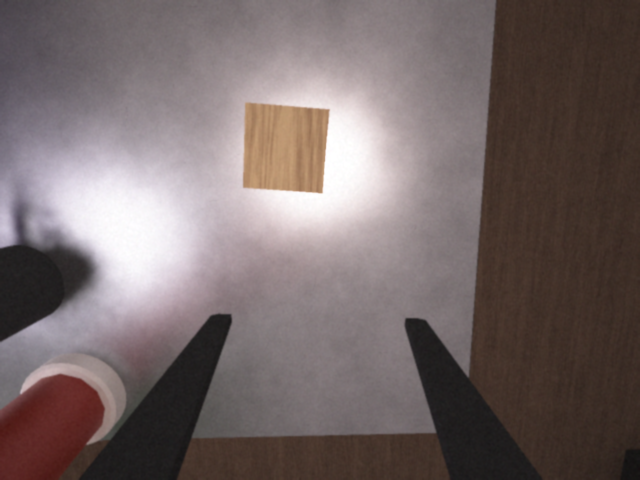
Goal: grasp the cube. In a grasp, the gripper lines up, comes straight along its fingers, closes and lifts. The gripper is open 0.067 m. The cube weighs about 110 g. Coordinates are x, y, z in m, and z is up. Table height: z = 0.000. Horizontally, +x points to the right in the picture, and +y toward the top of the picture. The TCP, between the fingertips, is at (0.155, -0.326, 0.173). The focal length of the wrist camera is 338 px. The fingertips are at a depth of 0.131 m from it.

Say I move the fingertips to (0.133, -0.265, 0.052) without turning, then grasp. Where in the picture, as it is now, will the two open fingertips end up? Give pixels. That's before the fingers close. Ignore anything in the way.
(240, 160) and (336, 162)

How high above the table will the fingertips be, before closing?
0.052 m

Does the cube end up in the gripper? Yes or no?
Yes

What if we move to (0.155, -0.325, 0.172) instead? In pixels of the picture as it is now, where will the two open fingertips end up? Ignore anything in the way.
(232, 311) and (404, 315)
